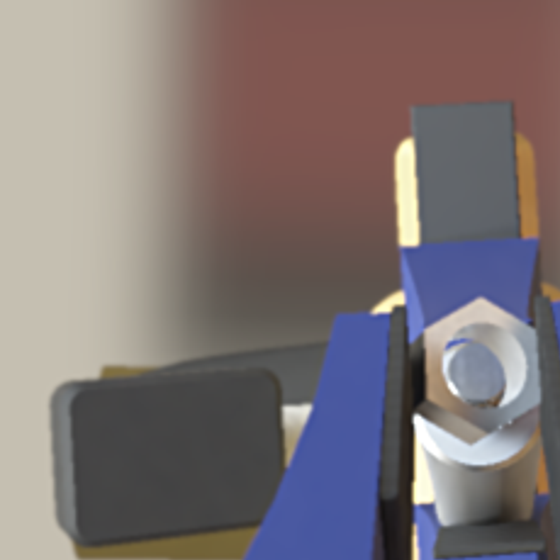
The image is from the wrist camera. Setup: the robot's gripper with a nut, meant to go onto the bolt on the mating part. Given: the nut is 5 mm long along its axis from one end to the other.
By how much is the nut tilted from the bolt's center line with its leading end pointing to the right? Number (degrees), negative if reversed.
-18

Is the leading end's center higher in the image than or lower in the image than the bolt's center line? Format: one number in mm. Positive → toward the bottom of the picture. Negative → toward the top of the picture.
+3.8

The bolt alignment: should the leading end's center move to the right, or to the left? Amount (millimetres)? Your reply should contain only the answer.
0.8 mm right

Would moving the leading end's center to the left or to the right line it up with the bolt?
Right

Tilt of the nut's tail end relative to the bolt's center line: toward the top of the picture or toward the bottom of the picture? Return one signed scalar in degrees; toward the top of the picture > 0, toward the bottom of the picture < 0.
+1

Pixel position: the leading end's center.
(465, 380)

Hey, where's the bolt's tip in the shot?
(478, 371)

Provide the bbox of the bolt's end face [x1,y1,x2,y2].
[446, 341, 510, 402]

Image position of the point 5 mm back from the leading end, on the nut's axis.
(484, 365)

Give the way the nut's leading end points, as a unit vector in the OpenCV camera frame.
[-0.36, 0.32, 0.88]

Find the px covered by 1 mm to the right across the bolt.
11.0

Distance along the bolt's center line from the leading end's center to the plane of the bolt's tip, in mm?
Hard to tell from nearly end-on: probably 1 to 16 mm. A look from the side would settle it.

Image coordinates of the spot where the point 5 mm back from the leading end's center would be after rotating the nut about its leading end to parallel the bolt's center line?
(464, 365)

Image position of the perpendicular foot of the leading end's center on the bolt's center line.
(476, 334)

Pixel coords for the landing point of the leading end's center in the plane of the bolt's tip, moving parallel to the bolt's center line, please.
(468, 413)

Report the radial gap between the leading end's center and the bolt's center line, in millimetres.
3.9
